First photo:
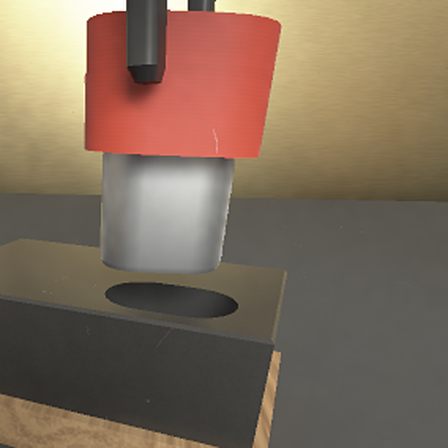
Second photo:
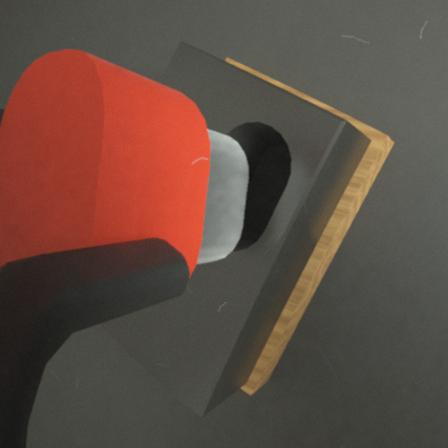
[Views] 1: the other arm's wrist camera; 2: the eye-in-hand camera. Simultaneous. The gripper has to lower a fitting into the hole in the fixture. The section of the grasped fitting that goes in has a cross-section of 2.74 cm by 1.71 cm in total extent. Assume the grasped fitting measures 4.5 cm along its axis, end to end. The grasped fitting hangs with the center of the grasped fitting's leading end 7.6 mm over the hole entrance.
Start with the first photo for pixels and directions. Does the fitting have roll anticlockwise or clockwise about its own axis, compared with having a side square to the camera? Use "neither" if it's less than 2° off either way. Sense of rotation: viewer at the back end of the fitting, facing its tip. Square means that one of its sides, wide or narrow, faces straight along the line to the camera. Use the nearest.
Anticlockwise
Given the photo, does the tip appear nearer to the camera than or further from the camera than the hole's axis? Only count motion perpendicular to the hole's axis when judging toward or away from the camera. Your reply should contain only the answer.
Further
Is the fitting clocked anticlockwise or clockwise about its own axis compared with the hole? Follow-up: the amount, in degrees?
Anticlockwise, 22°
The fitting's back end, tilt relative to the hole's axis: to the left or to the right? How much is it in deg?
0°
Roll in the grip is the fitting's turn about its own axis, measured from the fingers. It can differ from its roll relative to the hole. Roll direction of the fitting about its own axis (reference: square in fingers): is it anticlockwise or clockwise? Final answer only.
Anticlockwise
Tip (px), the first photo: (159, 263)
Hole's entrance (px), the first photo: (170, 298)
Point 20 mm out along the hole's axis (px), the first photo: (178, 209)
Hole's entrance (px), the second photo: (240, 186)
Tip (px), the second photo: (214, 197)
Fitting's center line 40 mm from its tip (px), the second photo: (59, 186)
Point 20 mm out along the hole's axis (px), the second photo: (188, 181)
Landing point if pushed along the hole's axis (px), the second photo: (232, 198)
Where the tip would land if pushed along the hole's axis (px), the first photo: (156, 295)
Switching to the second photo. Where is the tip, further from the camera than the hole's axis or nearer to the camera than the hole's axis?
Further
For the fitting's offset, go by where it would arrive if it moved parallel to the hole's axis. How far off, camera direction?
2.0 mm too far from the camera.
